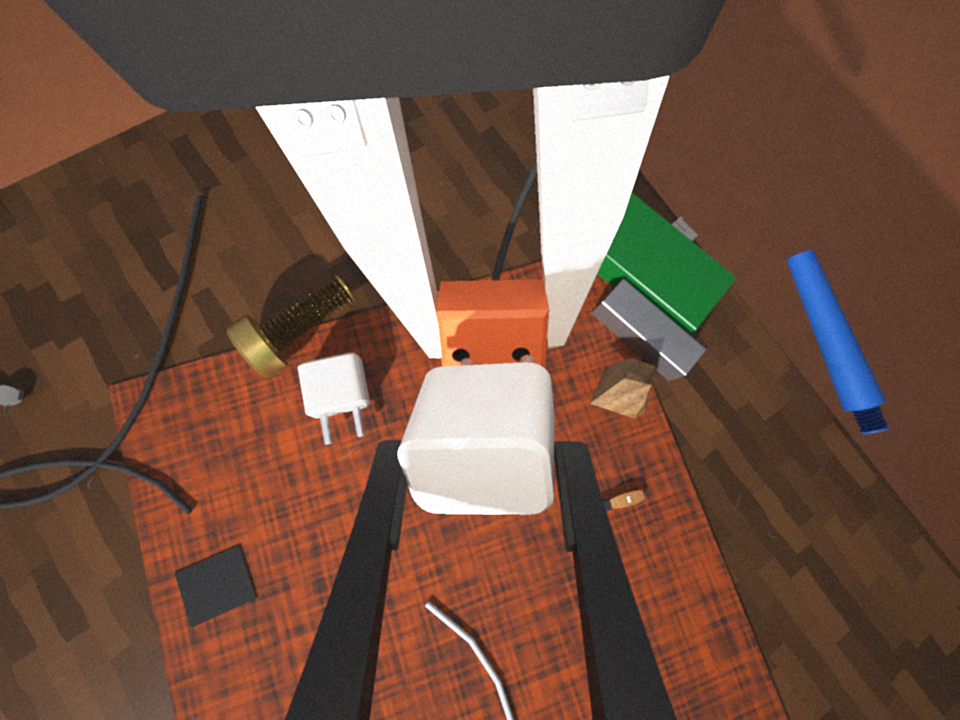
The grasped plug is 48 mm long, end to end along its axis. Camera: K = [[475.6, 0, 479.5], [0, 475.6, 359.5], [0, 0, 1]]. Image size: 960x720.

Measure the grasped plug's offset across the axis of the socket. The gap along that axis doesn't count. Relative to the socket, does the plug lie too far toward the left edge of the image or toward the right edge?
It lies too far toward the right edge.
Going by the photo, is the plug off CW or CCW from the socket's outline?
It's off 7.6° CCW.
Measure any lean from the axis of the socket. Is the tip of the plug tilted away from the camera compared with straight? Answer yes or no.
yes
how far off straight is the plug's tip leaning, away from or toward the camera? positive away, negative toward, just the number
+3.8°
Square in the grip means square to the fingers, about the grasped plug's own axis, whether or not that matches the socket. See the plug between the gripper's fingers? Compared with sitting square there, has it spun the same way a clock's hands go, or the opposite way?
It has spun the opposite way to a clock's hands, by 9.2°.
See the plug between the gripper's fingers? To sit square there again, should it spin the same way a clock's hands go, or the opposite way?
It should spin the same way as a clock's hands, by 9.2°.
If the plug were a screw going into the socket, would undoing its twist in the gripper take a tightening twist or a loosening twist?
It would take a tightening twist of 9.2 degrees.
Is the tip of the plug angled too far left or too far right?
Too far right
